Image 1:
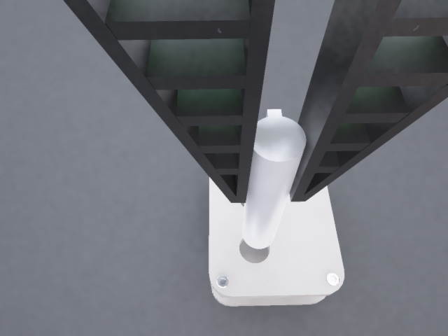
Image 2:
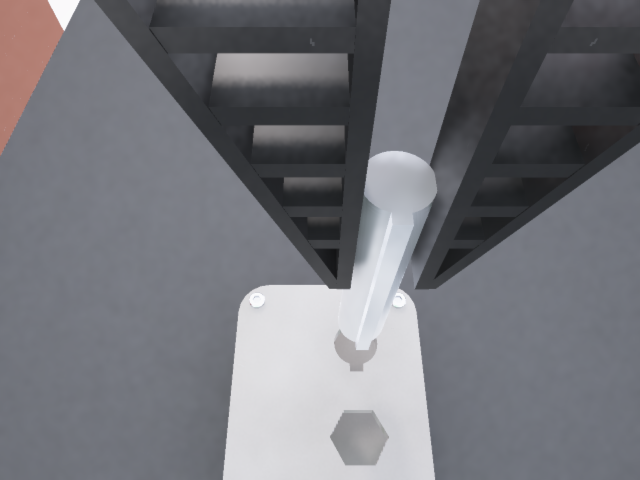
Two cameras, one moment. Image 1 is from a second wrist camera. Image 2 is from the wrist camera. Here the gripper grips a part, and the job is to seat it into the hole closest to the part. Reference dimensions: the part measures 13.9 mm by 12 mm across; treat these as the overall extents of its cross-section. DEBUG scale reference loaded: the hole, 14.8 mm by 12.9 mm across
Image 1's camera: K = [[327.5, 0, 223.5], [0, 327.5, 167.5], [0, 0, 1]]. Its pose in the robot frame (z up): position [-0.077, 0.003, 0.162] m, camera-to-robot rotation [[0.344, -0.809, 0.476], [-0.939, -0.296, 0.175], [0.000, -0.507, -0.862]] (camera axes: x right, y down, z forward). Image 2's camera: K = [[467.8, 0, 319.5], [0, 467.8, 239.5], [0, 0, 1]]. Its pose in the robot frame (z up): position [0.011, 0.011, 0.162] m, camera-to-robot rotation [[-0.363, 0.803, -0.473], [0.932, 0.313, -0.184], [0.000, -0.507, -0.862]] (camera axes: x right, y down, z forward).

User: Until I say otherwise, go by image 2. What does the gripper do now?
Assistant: It's lined up and straight, so push it straight in.
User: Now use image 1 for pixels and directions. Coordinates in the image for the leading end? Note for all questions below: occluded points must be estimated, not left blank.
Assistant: (258, 232)
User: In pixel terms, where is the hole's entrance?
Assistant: (254, 247)
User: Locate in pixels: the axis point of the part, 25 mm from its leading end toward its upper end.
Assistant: (264, 205)
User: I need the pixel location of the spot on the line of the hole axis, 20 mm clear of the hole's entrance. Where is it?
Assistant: (258, 231)
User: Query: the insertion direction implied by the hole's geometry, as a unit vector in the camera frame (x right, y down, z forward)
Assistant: [0.00, 0.51, 0.86]
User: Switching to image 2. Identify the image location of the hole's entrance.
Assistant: (355, 343)
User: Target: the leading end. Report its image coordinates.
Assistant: (360, 320)
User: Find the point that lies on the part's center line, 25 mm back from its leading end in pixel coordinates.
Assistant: (371, 279)
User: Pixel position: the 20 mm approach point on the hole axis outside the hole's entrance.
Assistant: (360, 319)
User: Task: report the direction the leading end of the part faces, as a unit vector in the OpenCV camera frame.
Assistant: [-0.02, 0.50, 0.86]
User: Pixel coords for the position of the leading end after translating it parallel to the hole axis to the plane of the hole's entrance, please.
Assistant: (355, 343)
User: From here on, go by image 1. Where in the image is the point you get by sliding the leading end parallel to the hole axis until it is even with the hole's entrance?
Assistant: (254, 247)
